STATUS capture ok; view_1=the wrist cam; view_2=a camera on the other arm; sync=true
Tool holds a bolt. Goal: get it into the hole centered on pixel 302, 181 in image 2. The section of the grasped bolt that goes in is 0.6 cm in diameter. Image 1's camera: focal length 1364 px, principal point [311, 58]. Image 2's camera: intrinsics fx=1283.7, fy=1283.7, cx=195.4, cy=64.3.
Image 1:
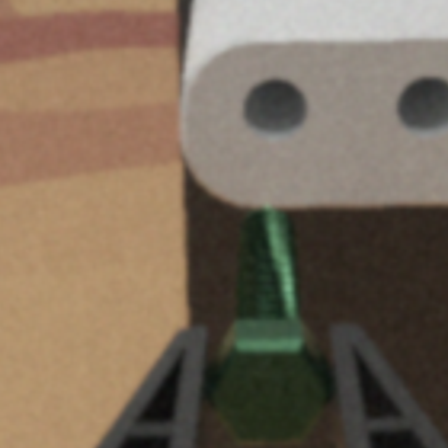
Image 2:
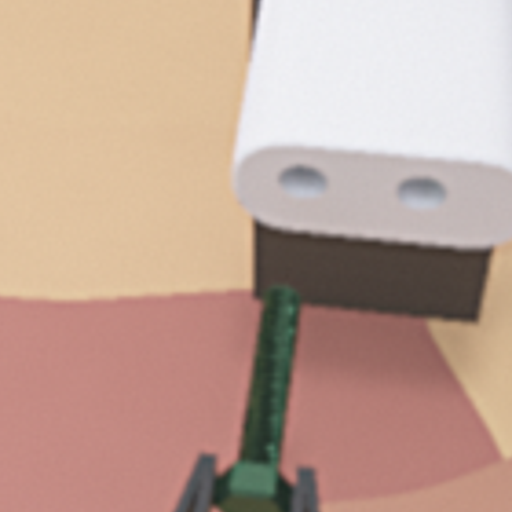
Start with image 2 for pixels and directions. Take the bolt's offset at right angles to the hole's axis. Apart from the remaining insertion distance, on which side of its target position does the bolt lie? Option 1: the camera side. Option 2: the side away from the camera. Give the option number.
2
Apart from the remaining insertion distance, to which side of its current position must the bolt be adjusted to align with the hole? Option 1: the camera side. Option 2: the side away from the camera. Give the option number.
1
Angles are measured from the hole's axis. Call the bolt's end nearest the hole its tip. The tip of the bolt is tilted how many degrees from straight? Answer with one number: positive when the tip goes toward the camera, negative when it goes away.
-2°
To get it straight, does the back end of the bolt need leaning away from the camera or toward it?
Away from the camera
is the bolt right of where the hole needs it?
no
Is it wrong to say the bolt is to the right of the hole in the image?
Yes
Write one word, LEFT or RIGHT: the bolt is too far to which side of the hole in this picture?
LEFT
